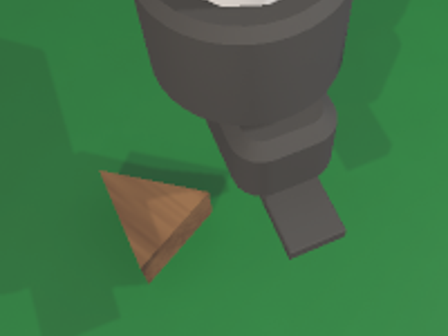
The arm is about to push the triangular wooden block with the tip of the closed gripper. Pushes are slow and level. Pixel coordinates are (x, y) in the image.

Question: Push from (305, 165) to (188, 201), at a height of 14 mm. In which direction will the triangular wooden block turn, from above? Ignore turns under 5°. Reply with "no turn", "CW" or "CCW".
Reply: no turn
